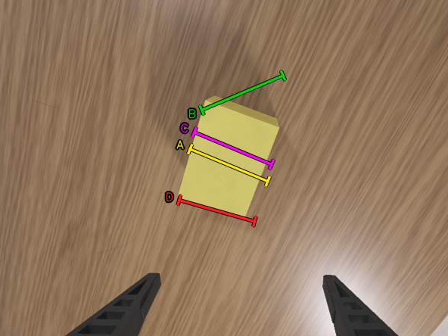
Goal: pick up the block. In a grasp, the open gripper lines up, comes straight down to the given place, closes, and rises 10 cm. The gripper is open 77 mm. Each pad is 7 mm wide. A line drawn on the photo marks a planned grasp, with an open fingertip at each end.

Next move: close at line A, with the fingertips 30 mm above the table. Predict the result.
It's held firmly, and lifts cleanly.
